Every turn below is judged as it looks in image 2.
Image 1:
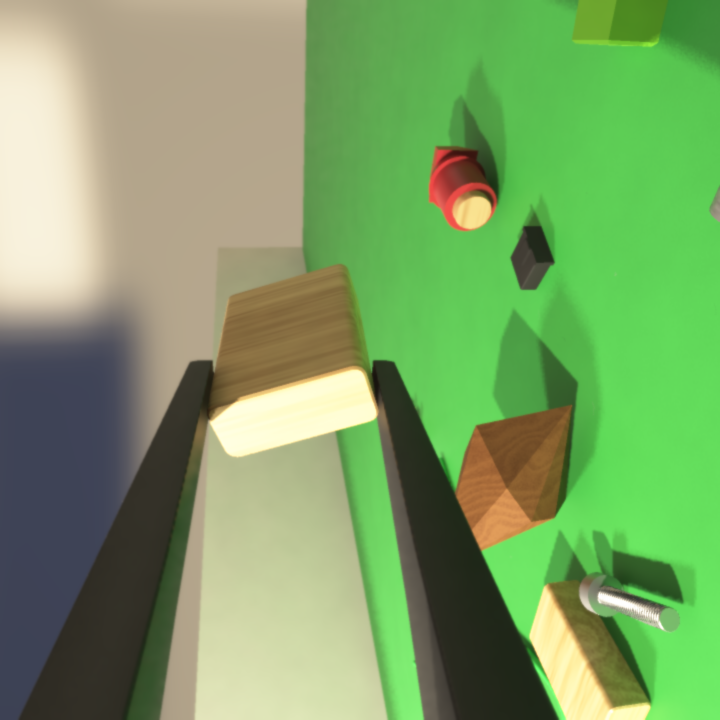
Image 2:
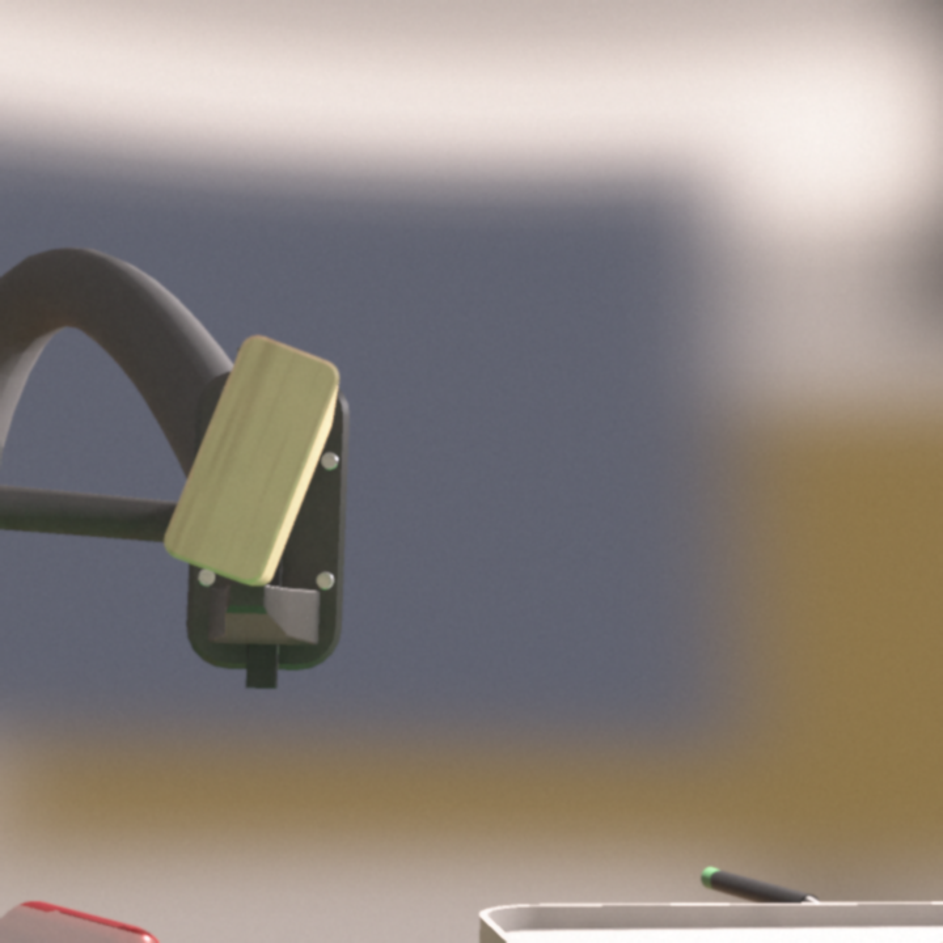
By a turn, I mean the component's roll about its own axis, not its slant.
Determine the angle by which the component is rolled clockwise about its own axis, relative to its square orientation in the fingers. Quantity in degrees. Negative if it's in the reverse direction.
19
